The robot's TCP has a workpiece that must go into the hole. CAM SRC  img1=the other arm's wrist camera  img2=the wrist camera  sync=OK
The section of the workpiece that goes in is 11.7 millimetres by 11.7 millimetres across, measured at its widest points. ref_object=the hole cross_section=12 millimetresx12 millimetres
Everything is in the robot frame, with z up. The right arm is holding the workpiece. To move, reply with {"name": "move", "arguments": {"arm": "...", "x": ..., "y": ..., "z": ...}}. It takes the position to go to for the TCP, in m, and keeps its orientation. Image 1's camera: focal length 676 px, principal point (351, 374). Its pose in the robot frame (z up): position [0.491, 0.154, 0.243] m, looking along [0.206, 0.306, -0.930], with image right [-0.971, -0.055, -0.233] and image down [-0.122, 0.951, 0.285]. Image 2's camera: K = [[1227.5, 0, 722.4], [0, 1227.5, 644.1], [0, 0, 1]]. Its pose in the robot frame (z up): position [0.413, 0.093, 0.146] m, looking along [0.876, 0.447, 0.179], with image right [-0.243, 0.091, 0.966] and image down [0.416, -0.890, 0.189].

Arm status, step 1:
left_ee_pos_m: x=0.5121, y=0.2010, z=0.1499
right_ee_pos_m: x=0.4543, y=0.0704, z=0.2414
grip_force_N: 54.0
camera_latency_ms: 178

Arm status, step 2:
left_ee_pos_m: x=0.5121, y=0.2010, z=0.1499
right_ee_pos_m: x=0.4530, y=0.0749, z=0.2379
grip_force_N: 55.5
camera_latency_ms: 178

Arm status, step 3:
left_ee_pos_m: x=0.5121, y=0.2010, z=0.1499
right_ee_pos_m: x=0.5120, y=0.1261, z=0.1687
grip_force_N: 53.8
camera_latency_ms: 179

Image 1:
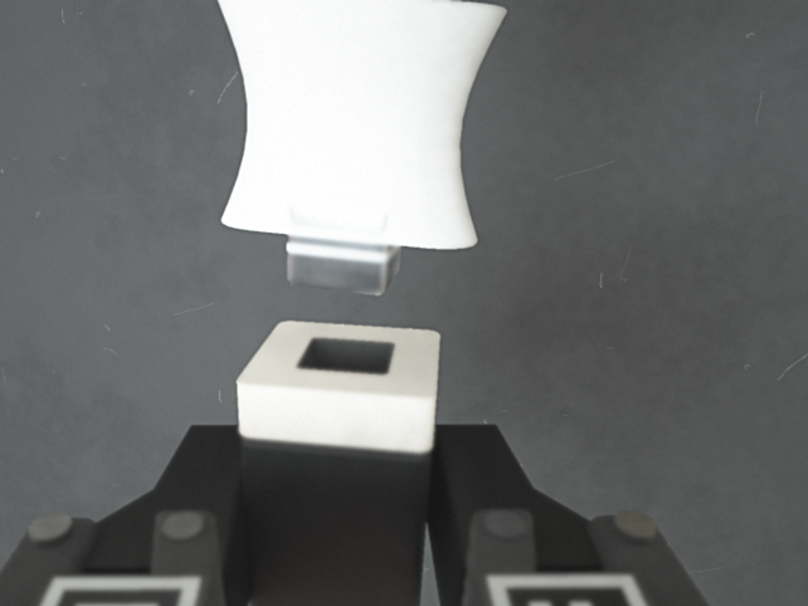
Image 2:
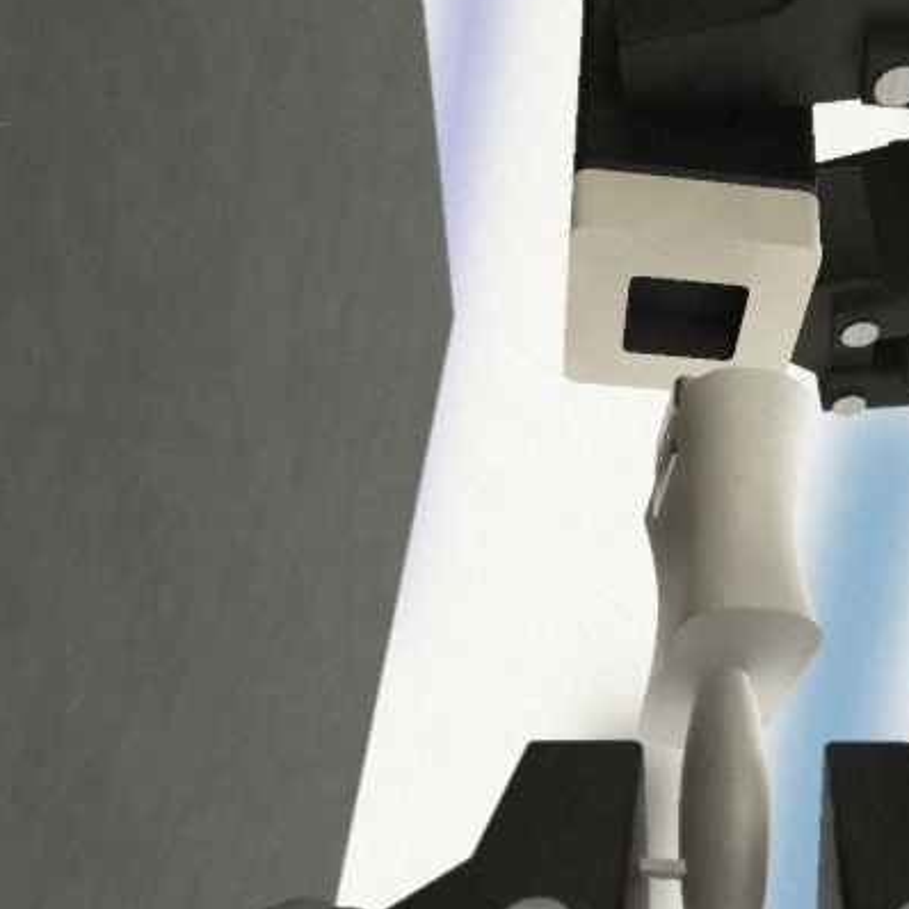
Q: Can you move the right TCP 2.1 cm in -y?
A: {"name": "move", "arguments": {"arm": "right", "x": 0.5120, "y": 0.1051, "z": 0.1687}}
